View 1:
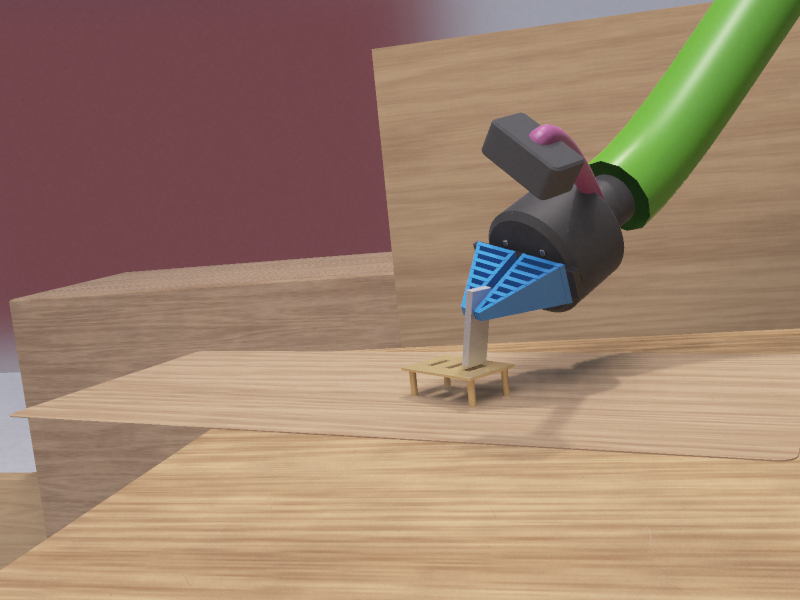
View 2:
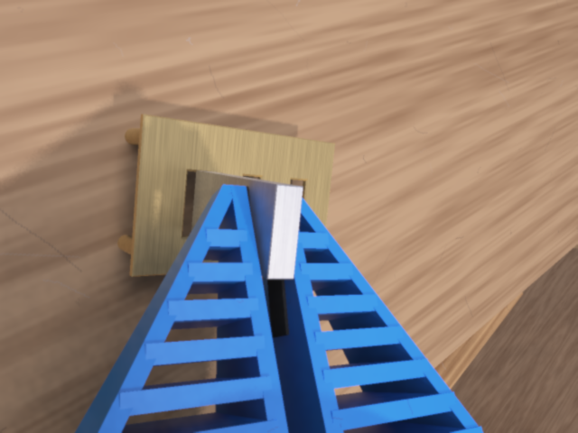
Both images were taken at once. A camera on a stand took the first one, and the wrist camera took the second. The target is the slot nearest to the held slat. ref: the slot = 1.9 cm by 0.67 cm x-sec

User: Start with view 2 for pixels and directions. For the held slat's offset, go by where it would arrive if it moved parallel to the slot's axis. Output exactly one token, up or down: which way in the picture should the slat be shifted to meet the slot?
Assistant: down
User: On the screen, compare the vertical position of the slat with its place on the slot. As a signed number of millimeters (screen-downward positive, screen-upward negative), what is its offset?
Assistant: -1.1 mm
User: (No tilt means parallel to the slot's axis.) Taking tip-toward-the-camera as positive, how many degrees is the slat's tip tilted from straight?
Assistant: -11 degrees
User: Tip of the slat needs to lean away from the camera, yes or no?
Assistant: No
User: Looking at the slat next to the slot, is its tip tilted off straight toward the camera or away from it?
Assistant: Its tip is tilted off away from the camera.
